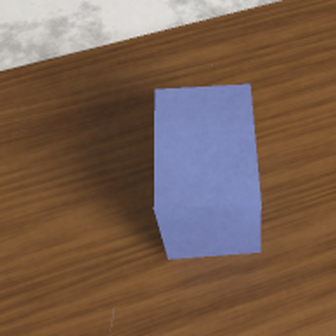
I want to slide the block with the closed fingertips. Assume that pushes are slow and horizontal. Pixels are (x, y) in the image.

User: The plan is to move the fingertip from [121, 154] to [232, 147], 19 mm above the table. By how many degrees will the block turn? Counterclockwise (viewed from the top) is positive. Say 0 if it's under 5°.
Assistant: -49
